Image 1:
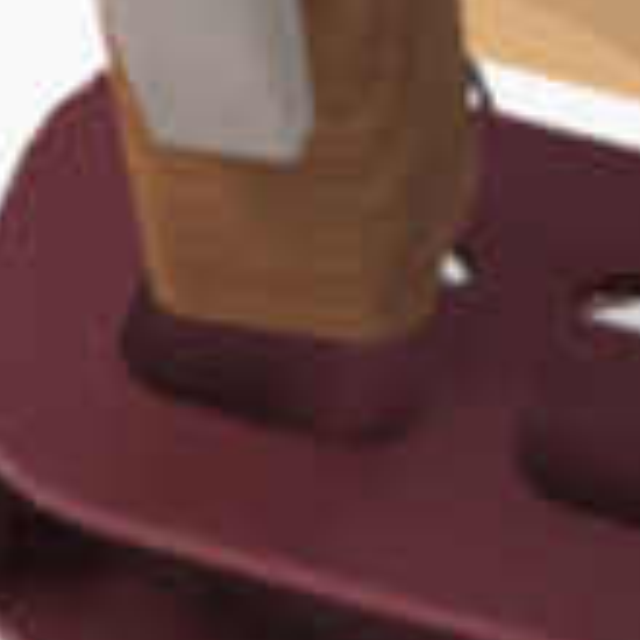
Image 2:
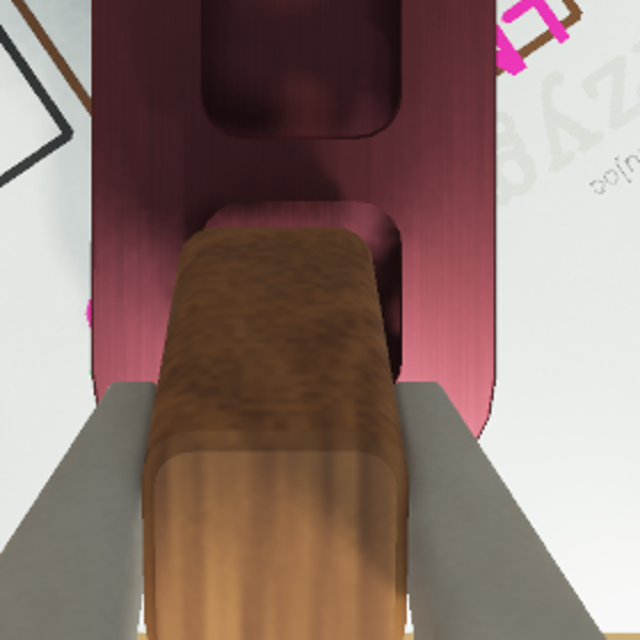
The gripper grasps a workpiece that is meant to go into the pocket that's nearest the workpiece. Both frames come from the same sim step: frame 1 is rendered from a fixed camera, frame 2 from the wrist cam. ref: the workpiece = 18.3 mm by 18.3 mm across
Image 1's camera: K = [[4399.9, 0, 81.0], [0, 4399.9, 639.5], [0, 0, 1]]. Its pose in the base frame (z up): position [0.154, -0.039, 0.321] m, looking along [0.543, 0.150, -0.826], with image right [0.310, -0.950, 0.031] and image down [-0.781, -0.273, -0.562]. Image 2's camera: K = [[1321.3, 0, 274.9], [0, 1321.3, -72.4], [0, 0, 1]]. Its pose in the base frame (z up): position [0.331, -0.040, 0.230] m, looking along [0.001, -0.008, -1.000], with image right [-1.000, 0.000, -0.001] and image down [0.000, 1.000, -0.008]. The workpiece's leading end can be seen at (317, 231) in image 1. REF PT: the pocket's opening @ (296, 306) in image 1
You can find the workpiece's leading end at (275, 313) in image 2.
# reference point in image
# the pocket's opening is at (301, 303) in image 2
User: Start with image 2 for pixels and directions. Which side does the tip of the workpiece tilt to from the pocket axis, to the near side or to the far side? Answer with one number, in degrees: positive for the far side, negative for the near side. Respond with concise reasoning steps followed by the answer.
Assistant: If it were straight, the workpiece would be seen about 16° from end-on
It's seen about 27° from end-on
Its back end leans 27 - 16 = 11° to the far side, so its tip points to the near side
Answer: -11
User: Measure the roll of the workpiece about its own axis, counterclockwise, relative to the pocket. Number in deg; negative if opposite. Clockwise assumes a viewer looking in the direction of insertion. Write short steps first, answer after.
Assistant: Across its tip, its midline runs from (189, 313) to (361, 313)
Matched to the pocket, that would run from (189, 313) to (361, 313)
So it's rolled about 0°
Answer: 0
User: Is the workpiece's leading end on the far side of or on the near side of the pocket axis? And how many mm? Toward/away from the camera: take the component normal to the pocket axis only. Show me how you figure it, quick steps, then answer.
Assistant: Image 2: tip at (275, 313), pocket at (301, 303)
Image 1: tip at (317, 231), pocket at (296, 306)
Let g be the gap along the axis, d the offset away from image 2's camera, and s the offset to the right in image 2
s ≈ -2.5 mm
In image 2 it looks 0.8 mm out along the axis: 0.27 g + 0.96 d + 0.03 s = 0.8
In image 1 it looks 4.8 mm out along the axis: 0.63 g + 0.13 d - 0.77 s = 4.8
Solving: g = 4.6 mm, d = -0.4 mm
Answer: 0.4 mm to the near side
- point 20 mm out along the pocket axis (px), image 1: (320, 100)
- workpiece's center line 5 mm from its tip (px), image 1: (309, 178)
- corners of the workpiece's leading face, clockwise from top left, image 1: (233, 122), (475, 155), (406, 346), (157, 309)
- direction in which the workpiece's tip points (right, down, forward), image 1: [0.15, 0.60, 0.78]
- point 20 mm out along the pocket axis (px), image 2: (305, 369)
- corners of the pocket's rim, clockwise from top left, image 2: (199, 201), (402, 201), (402, 405), (199, 405)
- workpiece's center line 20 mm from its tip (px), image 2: (275, 429)
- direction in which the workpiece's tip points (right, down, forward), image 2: [0.00, -0.18, 0.98]
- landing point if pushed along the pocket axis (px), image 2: (275, 300)
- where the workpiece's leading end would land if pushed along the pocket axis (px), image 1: (312, 278)
